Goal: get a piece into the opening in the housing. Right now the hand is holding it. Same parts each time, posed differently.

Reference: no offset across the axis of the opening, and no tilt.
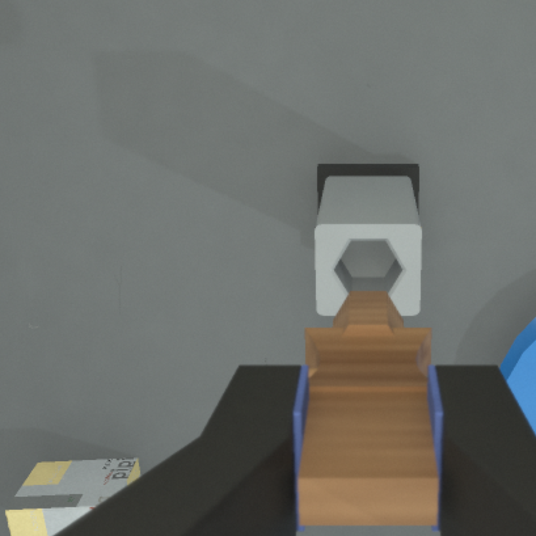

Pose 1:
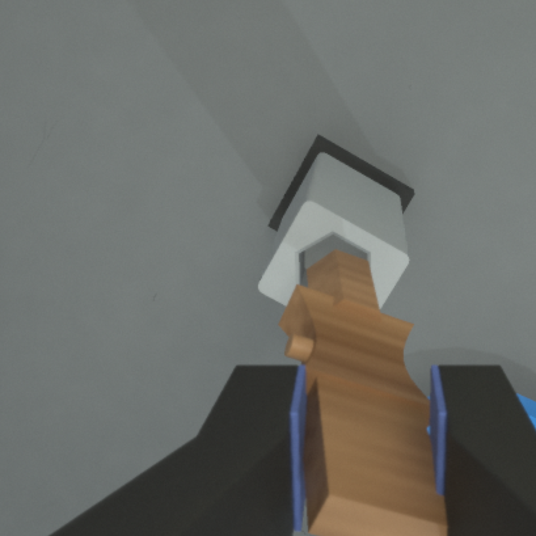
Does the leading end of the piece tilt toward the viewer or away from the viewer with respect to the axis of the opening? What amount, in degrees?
Toward, 10.2°
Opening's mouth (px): [333, 273]
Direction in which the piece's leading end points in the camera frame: [-0.11, -0.53, 0.84]

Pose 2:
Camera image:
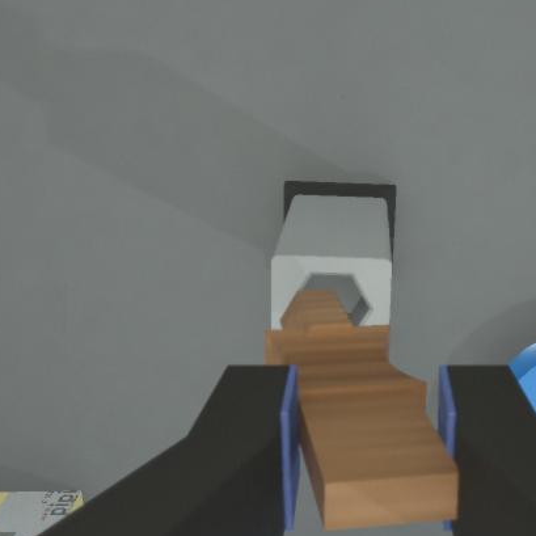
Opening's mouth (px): [330, 308]
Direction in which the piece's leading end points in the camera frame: [-0.20, -0.36, 0.91]

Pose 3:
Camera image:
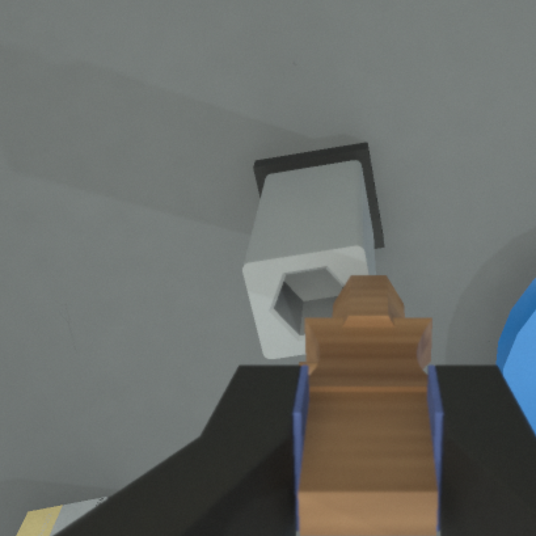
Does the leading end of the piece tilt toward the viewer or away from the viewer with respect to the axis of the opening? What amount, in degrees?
Away, 2.5°
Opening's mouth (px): [312, 304]
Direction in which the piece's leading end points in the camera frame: [0.00, -0.43, 0.90]

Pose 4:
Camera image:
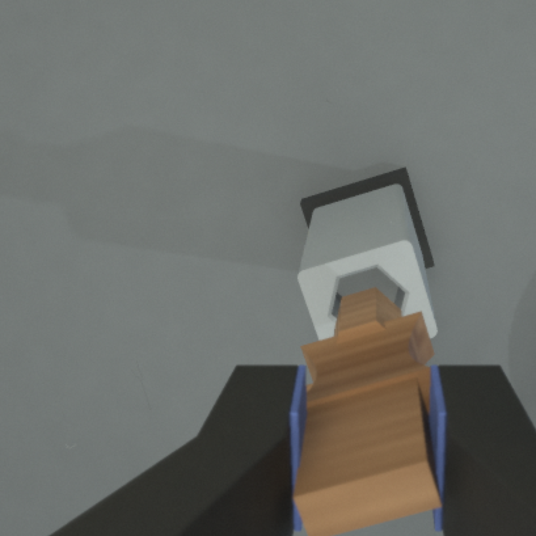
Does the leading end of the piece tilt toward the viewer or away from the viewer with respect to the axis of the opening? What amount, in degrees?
0.0°
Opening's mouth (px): [368, 304]
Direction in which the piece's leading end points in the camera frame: [0.00, -0.36, 0.93]

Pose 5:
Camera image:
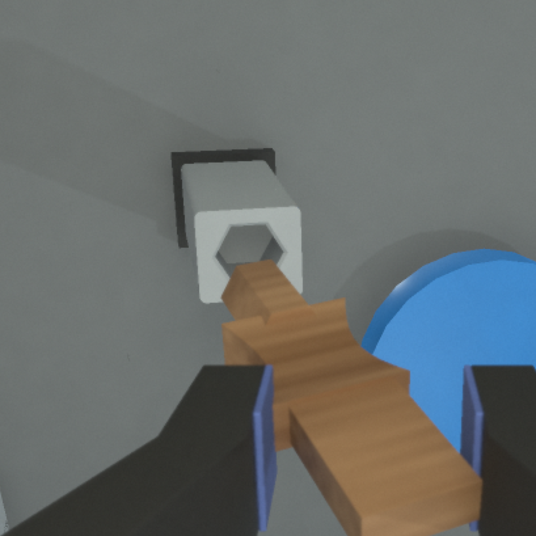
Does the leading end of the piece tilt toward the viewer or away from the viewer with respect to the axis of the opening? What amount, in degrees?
Toward, 12.2°
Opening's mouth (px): [250, 255]
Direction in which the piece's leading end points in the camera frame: [-0.42, -0.48, 0.77]

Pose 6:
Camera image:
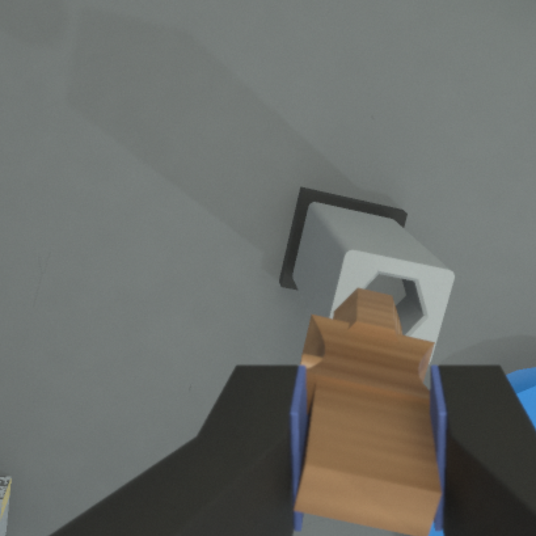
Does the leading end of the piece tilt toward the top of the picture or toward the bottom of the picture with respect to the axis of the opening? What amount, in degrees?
Up, 2.4°
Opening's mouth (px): [389, 309]
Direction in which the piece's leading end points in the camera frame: [0.00, -0.36, 0.93]

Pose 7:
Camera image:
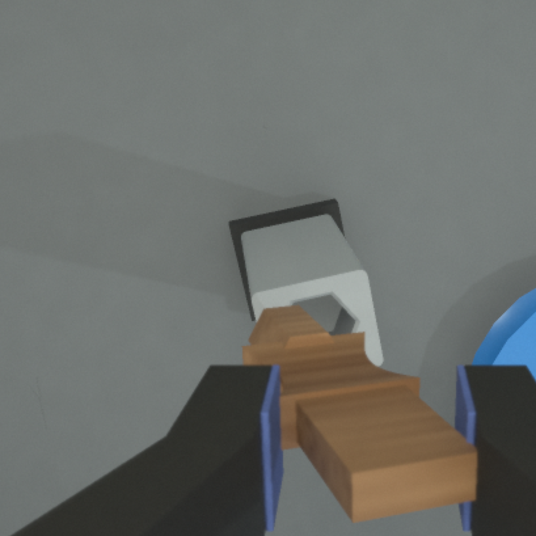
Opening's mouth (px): [318, 330]
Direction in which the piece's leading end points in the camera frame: [-0.34, -0.29, 0.90]
